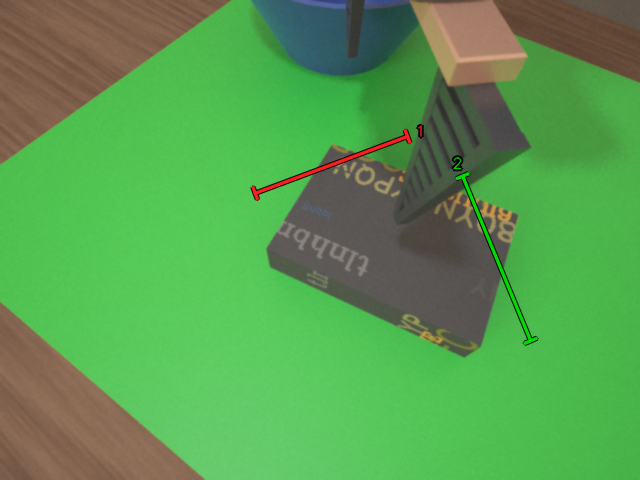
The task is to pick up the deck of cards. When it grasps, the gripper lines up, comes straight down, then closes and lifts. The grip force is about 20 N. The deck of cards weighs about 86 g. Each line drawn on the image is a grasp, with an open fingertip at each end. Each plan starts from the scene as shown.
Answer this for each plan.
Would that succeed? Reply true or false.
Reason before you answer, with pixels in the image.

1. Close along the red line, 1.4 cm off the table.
Open fingertips: (255, 193) and (407, 136)
Way in: clear.
The fingers overlap it by 0.4 cm from their tips.
They meet a corner or a slope.
That's too steep for friction to hold.
Answer: false

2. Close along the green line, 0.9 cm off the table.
Open fingertips: (462, 176) and (530, 340)
Way in: clear.
The fingers overlap it by 1.0 cm from their tips.
They meet a corner or a slope.
That's too steep for friction to hold.
Answer: false
